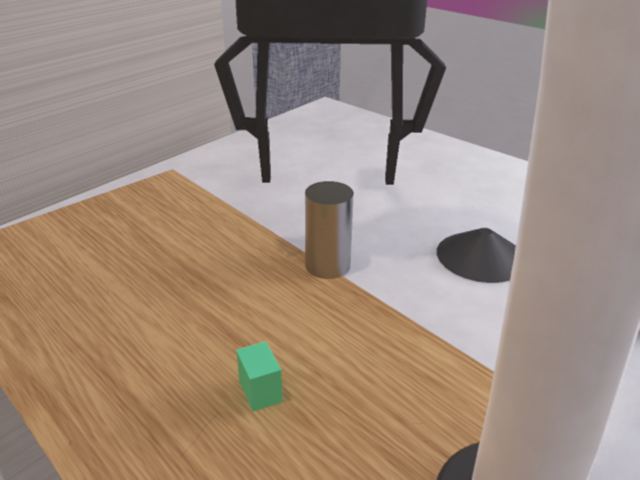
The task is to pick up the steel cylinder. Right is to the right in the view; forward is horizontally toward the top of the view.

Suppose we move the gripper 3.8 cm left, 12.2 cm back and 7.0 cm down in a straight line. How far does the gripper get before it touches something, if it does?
All the way
